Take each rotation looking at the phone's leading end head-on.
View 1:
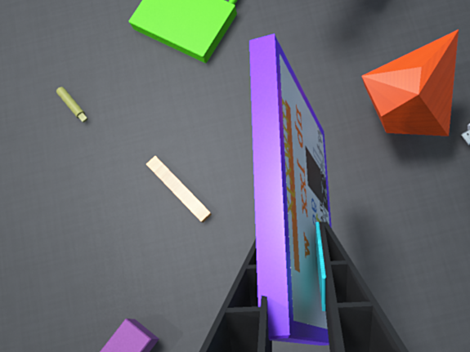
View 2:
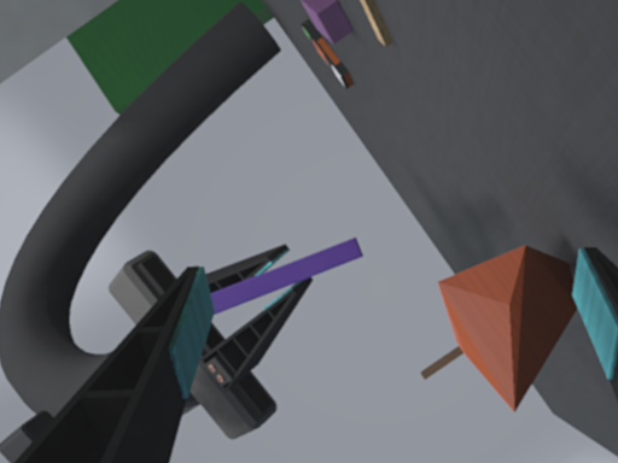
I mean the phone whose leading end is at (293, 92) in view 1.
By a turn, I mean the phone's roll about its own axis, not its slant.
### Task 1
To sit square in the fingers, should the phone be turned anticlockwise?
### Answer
Yes
